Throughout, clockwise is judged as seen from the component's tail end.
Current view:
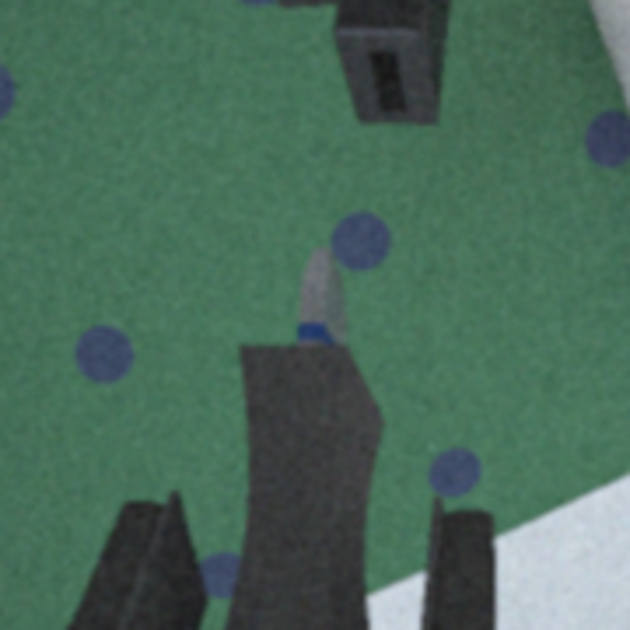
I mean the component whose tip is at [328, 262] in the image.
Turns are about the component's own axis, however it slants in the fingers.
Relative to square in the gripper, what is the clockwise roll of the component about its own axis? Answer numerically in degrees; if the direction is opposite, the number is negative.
0
